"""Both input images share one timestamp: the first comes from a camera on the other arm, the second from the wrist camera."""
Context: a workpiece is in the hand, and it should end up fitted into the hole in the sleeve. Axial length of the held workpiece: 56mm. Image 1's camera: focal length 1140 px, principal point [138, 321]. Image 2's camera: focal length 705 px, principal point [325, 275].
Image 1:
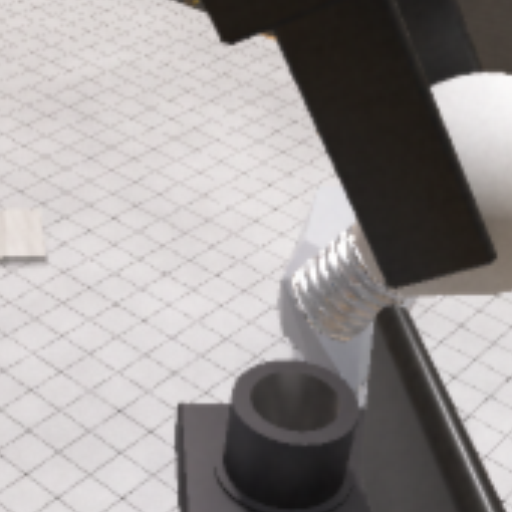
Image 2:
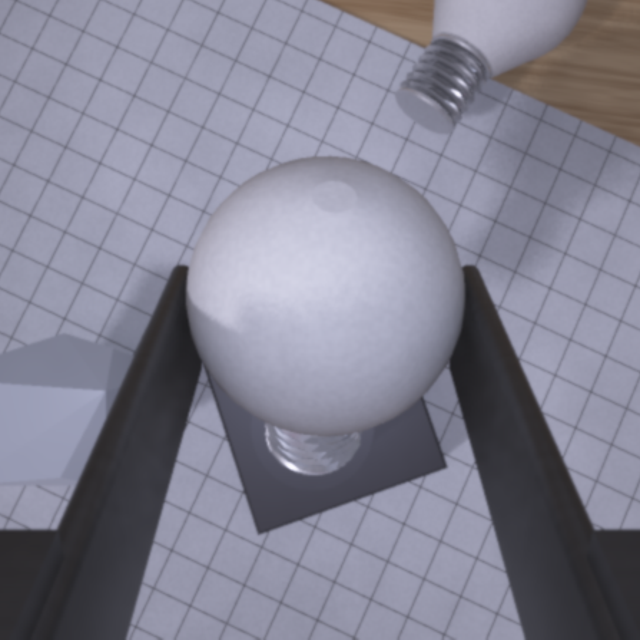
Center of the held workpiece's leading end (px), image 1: [324, 304]
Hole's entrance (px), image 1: [295, 400]
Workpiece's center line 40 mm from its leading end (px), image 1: [488, 179]
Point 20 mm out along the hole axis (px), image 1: [309, 321]
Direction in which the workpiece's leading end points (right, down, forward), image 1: [-0.56, 0.50, 0.66]
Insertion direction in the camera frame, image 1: [-0.05, 0.79, 0.61]
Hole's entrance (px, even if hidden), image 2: [312, 427]
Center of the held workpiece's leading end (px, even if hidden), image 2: [313, 431]
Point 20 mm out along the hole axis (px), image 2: [312, 441]
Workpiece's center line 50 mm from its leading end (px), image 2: [330, 234]
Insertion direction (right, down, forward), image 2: [-0.02, 0.09, 1.00]
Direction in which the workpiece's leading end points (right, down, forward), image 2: [-0.06, 0.64, 0.77]
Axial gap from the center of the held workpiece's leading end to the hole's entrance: 24.8 mm
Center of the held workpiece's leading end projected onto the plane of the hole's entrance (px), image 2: [313, 416]
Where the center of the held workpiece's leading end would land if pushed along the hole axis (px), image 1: [306, 403]
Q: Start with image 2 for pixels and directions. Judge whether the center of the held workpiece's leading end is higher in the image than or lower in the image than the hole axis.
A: Higher
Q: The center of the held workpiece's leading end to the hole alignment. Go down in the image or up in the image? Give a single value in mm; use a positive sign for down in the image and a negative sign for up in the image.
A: 2.3
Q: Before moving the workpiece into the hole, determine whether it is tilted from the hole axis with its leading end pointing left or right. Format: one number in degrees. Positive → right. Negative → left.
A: -2
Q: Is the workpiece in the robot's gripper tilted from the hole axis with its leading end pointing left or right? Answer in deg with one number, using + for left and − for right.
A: 2
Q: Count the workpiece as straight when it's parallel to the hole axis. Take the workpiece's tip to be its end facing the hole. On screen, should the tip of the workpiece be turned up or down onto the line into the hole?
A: up
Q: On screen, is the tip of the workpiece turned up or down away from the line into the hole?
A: down
